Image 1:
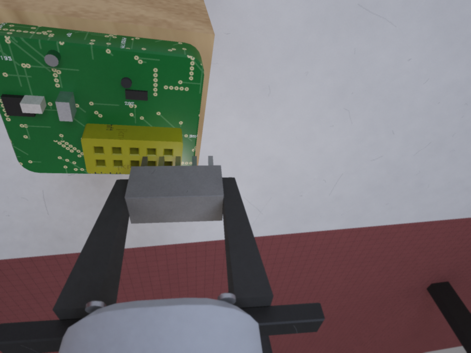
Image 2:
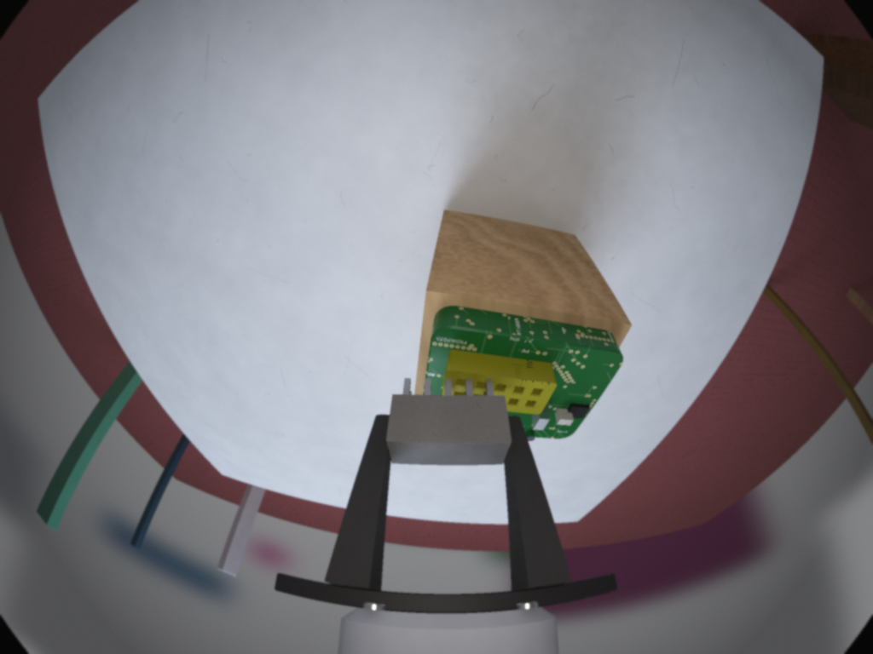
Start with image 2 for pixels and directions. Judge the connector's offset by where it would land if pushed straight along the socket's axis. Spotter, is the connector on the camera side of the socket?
Yes

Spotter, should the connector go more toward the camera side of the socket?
No

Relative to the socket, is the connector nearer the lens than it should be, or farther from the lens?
Nearer

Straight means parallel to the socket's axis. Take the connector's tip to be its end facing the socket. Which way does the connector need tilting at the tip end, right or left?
Right

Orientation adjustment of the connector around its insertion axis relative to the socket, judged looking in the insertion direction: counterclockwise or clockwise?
clockwise

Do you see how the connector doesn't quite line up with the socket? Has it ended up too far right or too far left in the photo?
It's ended up too far left.

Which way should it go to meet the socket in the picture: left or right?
Right
